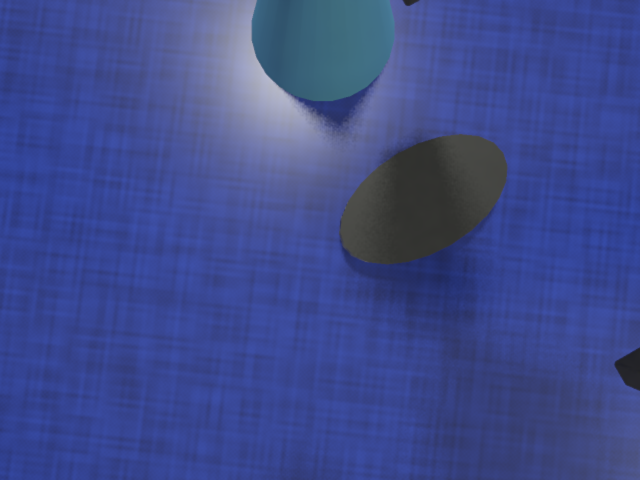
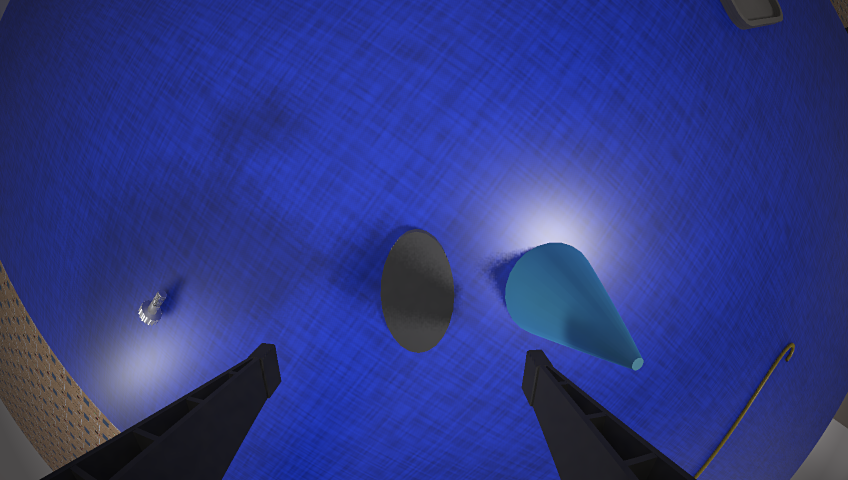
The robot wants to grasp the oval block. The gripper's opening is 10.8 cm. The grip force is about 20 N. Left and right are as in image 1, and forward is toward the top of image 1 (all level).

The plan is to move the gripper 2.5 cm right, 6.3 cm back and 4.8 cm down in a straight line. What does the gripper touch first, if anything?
Nothing
